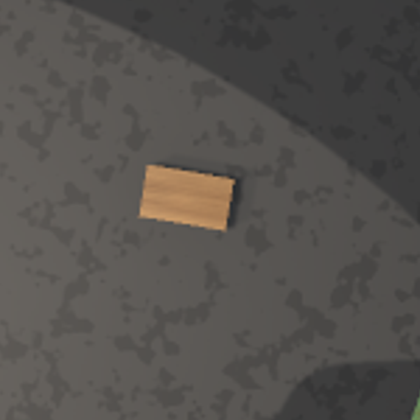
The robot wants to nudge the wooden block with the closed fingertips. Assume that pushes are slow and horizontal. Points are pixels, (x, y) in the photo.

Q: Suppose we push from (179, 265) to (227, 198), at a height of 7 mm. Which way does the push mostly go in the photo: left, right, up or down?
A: up

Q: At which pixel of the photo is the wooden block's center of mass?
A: (185, 197)

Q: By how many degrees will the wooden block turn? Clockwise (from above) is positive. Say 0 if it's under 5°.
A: -43
